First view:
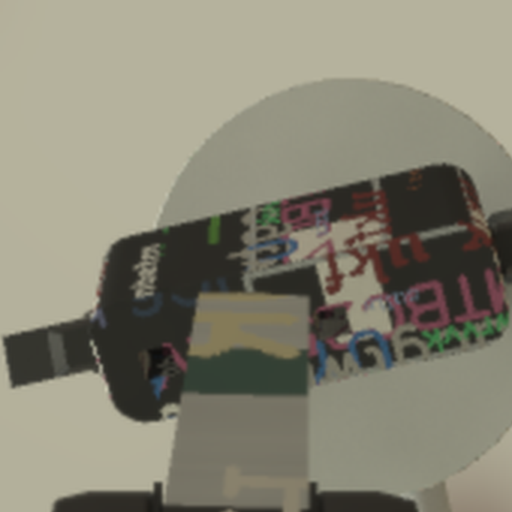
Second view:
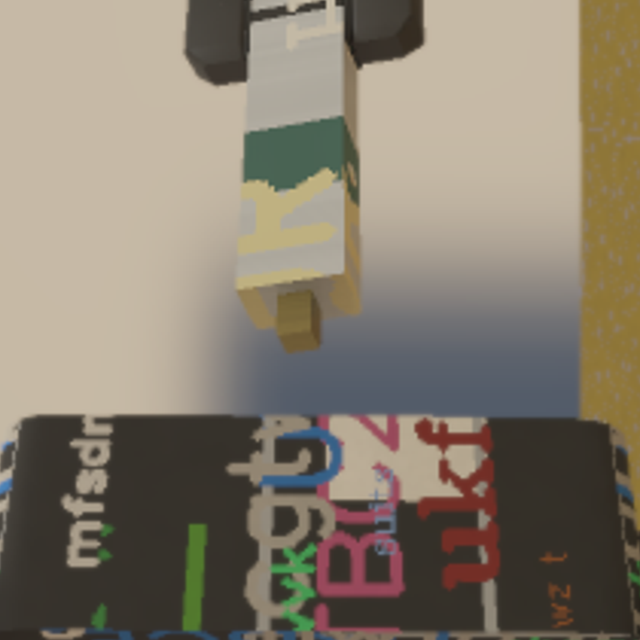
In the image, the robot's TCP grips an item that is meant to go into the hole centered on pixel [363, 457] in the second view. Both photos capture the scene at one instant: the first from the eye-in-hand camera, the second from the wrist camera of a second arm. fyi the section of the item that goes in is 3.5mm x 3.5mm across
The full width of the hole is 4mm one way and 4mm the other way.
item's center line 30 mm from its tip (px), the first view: (242, 463)

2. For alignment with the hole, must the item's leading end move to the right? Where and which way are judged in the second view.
yes

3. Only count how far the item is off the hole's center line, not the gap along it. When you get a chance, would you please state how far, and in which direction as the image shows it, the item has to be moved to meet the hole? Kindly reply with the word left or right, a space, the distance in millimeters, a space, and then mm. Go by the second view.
right 5.7 mm
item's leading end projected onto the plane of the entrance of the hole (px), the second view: (294, 525)
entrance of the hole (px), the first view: (332, 323)
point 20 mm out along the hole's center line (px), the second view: (360, 243)
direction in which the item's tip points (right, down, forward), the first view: [0.02, -0.21, 0.98]
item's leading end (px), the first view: (254, 307)
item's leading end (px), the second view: (298, 342)
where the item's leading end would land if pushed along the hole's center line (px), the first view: (255, 227)

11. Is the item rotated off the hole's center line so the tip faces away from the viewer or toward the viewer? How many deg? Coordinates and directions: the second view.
toward, 6°

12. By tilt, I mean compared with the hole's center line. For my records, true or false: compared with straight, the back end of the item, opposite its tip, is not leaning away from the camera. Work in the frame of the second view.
False

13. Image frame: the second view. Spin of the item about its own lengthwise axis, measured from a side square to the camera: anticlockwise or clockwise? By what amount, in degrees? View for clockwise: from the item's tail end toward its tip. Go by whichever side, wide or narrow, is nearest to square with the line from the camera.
Unclear from this view: probably between 43° clockwise and 4° clockwise. I'd look again from closer, or from another side.
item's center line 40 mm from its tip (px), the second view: (304, 47)

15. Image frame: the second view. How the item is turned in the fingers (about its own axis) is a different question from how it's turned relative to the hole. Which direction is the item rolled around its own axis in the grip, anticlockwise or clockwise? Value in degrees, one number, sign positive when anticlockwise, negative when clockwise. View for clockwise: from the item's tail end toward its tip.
0

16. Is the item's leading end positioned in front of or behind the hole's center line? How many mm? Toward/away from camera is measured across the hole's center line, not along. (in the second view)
behind, 14.5 mm

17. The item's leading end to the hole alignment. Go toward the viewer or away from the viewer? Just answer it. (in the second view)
toward
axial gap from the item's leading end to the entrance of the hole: 17.8 mm
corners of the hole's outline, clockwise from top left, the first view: (311, 312), (344, 305), (352, 333), (320, 341)
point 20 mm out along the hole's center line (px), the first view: (340, 425)
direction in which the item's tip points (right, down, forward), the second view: [0.00, 0.69, -0.73]

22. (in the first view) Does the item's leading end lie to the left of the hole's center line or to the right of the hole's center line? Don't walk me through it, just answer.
left

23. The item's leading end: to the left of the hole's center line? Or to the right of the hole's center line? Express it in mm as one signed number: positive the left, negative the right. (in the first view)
8.6

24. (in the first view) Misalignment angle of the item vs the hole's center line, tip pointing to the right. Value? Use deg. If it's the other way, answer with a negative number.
1

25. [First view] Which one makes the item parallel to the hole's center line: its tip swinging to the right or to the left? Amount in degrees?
left, 1°
